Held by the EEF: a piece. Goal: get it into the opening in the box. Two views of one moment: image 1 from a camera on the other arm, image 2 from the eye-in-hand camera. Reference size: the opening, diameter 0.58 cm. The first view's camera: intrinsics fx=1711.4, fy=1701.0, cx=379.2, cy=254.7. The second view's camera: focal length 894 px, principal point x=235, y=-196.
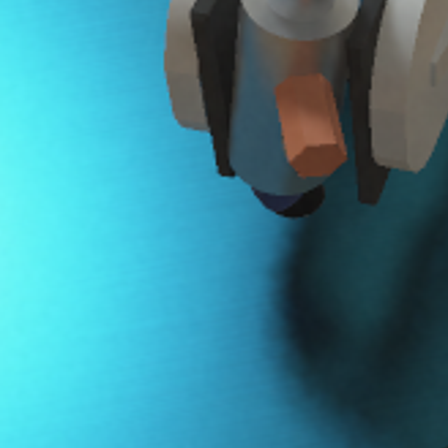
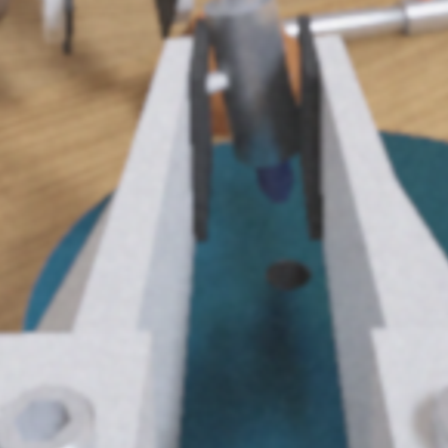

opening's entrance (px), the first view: x=295, y=195
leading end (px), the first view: x=276, y=200
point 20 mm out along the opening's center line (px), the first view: x=277, y=55
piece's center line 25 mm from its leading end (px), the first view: x=296, y=25
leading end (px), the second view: x=279, y=198
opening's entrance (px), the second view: x=288, y=274
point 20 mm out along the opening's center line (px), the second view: x=285, y=131
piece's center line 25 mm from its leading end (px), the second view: x=244, y=26
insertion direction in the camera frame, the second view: [0.03, 0.99, 0.13]
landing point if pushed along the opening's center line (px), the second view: x=280, y=243
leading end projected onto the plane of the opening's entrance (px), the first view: x=282, y=244

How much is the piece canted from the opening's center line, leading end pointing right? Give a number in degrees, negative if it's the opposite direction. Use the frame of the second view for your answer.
10.0

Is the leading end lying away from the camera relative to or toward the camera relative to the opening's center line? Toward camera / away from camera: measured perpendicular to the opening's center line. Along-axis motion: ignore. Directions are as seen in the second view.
away

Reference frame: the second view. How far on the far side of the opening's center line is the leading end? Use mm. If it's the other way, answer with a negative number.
6.5
